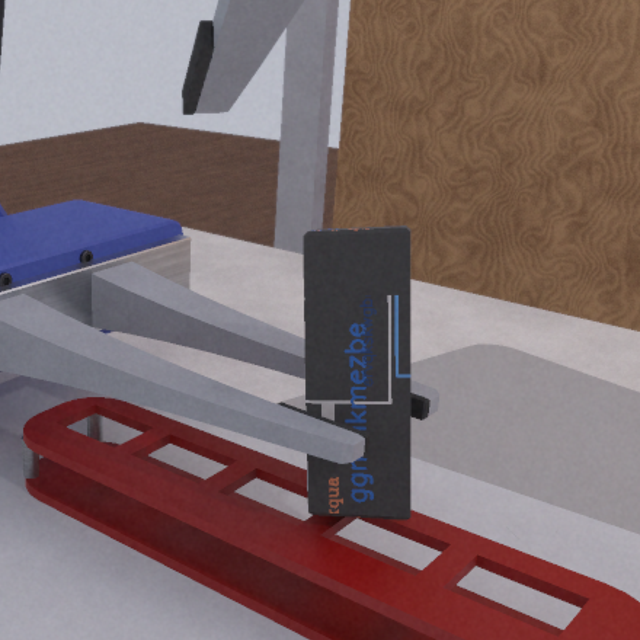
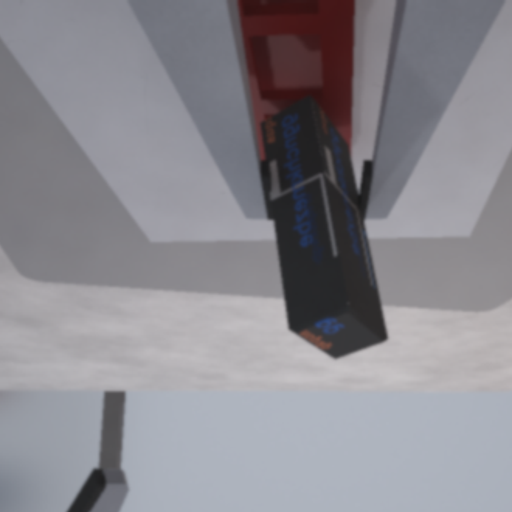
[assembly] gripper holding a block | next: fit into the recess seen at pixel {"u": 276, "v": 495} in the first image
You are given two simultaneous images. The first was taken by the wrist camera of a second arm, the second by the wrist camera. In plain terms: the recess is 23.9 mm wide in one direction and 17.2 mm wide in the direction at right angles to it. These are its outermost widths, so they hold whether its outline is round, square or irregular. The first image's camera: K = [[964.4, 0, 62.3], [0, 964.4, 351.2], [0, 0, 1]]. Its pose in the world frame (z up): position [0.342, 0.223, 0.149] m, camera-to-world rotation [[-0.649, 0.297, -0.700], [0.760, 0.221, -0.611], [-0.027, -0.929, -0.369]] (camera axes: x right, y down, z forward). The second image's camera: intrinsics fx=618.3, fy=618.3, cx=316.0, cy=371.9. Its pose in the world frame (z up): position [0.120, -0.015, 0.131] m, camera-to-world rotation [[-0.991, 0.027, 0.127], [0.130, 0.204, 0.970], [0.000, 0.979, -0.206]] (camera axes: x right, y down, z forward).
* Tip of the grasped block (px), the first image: [360, 508]
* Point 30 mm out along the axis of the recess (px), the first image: [282, 387]
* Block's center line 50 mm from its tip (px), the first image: [358, 301]
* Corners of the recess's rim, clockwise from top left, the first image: [217, 491], [256, 468], [335, 499], [297, 525]
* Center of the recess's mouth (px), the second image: [288, 69]
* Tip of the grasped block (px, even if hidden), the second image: [305, 131]
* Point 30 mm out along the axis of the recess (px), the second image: [287, 176]
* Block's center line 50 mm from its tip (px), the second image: [330, 278]
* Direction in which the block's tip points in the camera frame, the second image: [-0.14, -0.91, 0.39]
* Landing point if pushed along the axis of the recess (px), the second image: [305, 120]
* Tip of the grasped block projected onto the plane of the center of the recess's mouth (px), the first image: [358, 521]
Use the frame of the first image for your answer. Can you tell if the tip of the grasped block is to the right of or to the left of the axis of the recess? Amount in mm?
Right, 20.3 mm
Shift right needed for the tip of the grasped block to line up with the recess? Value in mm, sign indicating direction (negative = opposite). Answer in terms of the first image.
-20.3
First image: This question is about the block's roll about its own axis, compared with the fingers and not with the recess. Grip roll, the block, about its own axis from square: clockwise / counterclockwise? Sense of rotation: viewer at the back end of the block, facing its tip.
Counterclockwise
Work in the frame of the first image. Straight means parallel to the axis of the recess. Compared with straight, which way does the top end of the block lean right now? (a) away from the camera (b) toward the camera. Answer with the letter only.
a
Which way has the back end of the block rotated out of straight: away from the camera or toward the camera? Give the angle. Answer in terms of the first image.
Away from the camera, 12.7°
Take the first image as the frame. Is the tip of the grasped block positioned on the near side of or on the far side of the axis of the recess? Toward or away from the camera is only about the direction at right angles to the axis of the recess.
Near side
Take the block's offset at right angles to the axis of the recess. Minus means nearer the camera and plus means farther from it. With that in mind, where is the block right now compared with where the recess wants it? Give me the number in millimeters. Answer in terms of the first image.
-8.0 mm
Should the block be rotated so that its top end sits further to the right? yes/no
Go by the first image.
yes
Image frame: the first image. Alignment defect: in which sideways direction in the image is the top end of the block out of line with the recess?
Left
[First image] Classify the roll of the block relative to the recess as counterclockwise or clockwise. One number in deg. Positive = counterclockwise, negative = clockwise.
26.2
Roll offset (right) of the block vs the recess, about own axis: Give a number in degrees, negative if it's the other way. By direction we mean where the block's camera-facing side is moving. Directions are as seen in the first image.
26.2
